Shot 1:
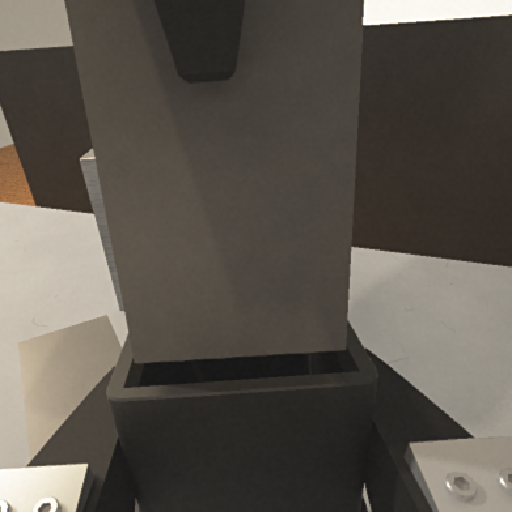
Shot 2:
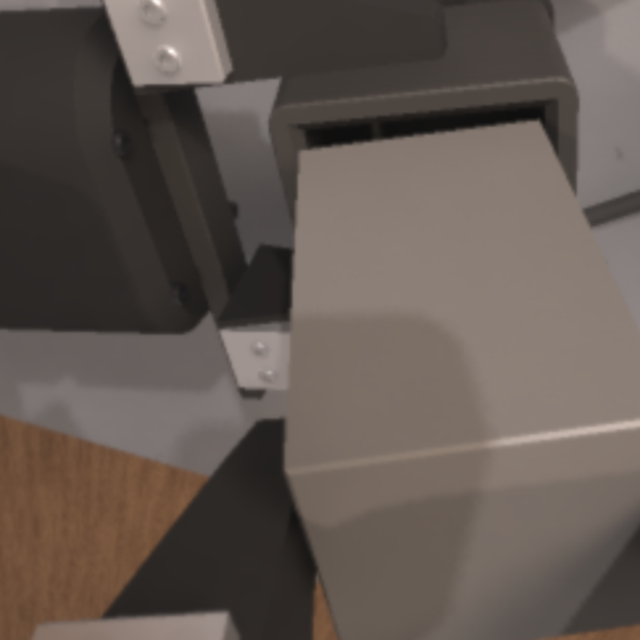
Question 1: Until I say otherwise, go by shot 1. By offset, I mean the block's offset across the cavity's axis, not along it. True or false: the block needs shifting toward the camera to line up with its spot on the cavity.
False
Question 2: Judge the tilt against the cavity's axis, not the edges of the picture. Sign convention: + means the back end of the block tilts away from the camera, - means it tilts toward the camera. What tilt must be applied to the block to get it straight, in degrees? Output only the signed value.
-4.8
